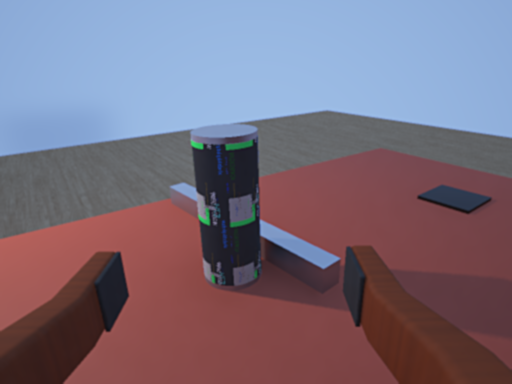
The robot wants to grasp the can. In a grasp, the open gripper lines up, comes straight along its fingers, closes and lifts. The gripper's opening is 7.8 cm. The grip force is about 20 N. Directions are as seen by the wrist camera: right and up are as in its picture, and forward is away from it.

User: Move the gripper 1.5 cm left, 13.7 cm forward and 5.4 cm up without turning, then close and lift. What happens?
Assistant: It slips out as the fingers close.

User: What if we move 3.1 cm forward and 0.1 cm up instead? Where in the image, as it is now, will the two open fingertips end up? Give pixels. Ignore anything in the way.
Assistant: (151, 254) and (326, 250)
